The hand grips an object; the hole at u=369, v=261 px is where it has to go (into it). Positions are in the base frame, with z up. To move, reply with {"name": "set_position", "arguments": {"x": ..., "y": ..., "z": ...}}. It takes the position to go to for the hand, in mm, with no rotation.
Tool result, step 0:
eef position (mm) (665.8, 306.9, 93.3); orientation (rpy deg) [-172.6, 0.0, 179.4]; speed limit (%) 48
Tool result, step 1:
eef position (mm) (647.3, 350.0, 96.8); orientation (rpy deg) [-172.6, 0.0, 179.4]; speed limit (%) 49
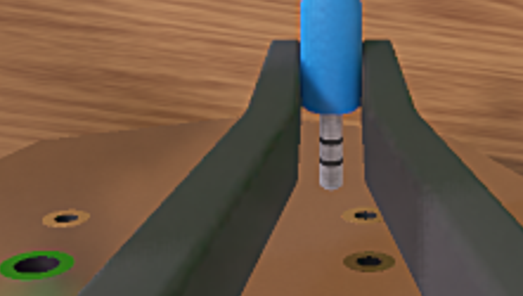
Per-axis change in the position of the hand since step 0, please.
(-18.5, 43.1, 3.5)

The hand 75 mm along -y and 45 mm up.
{"name": "set_position", "arguments": {"x": 647.3, "y": 275.0, "z": 141.8}}
